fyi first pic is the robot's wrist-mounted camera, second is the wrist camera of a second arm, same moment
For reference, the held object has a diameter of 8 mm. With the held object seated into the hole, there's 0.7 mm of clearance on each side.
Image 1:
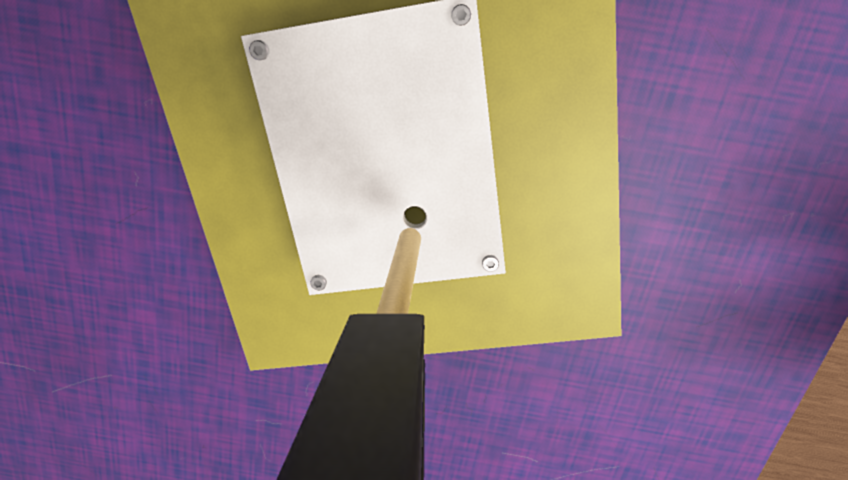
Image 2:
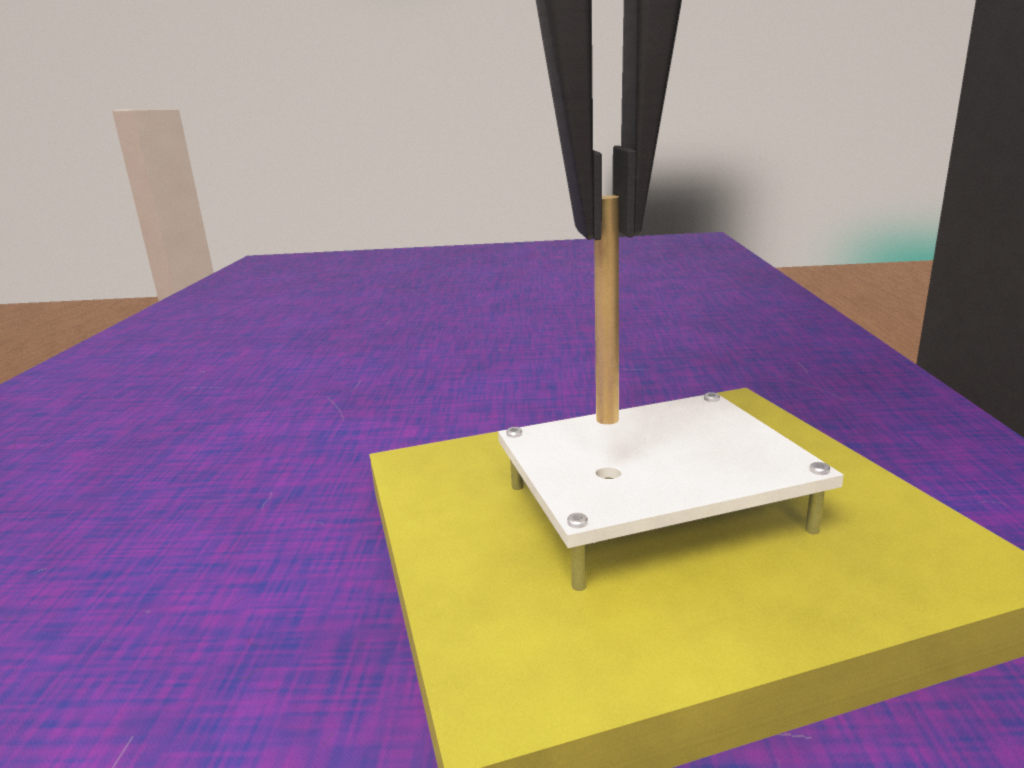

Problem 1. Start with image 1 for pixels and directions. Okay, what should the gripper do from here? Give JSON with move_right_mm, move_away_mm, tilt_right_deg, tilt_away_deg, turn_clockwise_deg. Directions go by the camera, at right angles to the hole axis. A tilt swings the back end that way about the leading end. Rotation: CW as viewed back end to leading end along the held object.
{"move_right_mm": -0.2, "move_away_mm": -0.3, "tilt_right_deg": 0, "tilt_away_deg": 0, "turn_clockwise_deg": 0}
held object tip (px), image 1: (410, 238)
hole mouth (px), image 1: (414, 217)
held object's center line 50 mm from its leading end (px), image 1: (393, 309)
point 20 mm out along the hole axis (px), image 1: (410, 236)
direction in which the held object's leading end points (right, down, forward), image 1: [0.07, -0.37, 0.93]
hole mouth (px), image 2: (608, 472)
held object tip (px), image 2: (607, 419)
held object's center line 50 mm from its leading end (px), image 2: (606, 281)
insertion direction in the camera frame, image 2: [0.06, 0.93, 0.37]
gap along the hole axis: 21.1 mm
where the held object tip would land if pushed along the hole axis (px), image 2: (607, 472)
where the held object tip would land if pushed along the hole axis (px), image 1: (414, 218)
